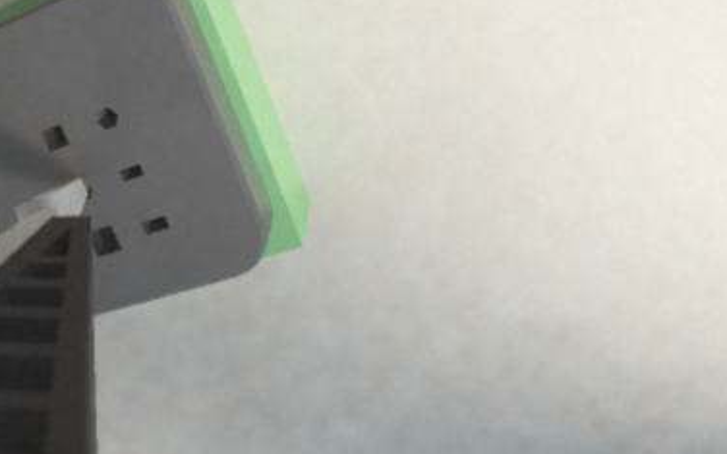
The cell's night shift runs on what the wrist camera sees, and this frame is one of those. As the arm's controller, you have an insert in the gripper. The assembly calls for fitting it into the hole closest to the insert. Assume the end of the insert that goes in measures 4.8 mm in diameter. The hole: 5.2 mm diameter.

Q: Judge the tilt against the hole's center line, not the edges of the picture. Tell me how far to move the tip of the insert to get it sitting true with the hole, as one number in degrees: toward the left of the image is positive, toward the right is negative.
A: -5°

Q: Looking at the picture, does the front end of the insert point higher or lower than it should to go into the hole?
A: lower

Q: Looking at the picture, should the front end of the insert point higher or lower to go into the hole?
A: higher

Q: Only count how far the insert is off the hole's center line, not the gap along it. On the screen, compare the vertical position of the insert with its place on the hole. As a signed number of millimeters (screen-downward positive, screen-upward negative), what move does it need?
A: +1.5 mm

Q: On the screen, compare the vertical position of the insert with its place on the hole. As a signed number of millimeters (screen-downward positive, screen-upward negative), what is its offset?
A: -1.5 mm

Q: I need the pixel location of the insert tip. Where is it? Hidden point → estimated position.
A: (77, 185)

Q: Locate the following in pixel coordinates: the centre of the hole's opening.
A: (80, 190)

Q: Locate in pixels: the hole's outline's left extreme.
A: (68, 190)

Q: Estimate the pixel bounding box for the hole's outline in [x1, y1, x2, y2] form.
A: [68, 178, 92, 202]

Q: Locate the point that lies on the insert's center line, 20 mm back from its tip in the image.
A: (51, 208)

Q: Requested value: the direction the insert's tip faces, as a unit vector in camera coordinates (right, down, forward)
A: [0.08, -0.26, 0.96]

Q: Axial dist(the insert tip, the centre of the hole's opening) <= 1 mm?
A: yes

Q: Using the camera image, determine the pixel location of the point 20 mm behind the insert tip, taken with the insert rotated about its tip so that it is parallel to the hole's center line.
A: (43, 226)

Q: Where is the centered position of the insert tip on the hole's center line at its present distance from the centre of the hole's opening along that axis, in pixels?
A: (79, 191)

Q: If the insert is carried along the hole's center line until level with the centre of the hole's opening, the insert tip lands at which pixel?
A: (78, 184)
